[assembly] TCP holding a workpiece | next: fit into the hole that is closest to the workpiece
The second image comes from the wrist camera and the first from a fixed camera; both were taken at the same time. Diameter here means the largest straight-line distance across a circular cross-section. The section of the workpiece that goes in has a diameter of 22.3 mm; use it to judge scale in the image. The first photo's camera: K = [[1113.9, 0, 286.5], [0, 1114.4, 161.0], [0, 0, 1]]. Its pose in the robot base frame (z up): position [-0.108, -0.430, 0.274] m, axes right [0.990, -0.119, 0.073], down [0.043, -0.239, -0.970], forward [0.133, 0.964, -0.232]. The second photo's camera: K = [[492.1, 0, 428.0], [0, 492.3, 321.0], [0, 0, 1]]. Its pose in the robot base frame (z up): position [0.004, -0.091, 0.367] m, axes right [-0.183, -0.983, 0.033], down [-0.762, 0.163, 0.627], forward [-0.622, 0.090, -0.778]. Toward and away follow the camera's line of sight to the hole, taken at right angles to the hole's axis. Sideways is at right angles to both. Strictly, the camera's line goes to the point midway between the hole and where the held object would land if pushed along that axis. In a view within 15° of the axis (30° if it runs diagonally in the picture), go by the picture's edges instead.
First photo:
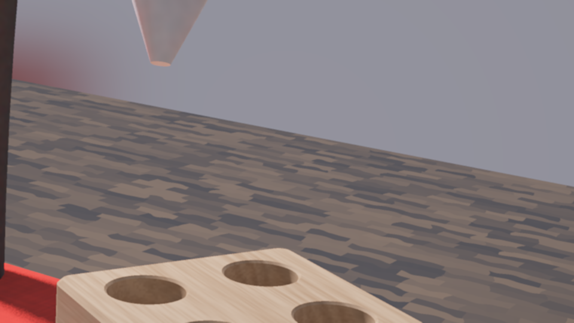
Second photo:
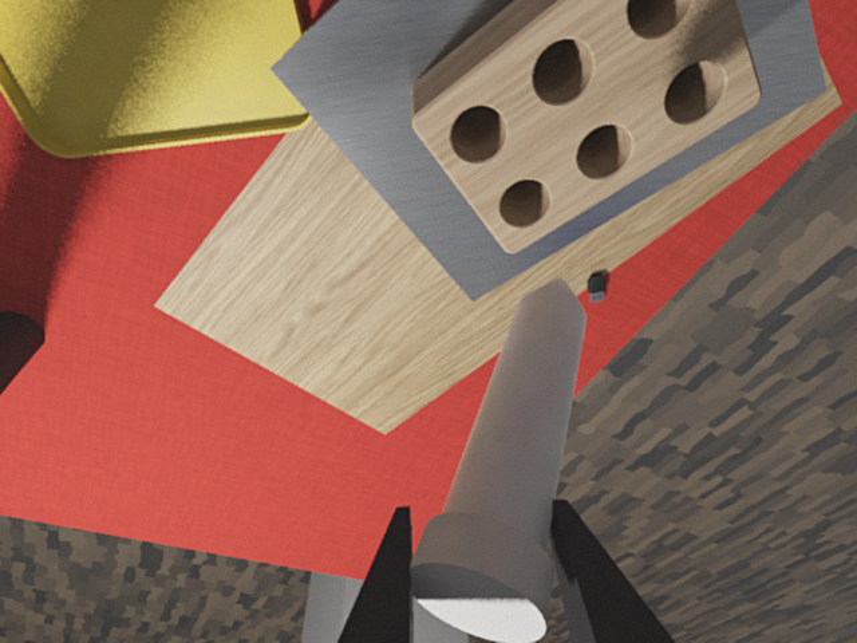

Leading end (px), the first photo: (160, 63)
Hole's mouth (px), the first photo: (146, 289)
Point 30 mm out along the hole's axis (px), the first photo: (151, 189)
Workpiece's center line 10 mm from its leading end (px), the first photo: (164, 28)
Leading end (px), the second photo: (559, 284)
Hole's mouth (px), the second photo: (525, 204)
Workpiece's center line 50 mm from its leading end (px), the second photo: (533, 380)
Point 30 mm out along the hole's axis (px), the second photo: (539, 236)
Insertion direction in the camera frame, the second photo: [-0.03, -0.63, 0.78]
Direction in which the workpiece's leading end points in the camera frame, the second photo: [0.34, -0.59, 0.74]
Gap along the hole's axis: 66 mm
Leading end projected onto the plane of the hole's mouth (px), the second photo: (524, 202)
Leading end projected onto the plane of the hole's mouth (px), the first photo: (149, 289)
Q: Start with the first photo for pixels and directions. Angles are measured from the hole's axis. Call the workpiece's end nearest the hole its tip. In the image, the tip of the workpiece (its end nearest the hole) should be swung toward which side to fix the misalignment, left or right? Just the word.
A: right
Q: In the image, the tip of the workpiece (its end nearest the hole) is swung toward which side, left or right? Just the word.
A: left
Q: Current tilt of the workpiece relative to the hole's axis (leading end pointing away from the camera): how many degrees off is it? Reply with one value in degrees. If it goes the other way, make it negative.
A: -21
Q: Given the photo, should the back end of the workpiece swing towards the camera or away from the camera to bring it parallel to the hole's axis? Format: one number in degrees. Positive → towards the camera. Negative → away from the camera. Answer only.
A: 21
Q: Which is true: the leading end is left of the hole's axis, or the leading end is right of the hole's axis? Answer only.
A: Right
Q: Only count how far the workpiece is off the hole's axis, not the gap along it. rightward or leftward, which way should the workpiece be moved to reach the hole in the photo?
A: leftward
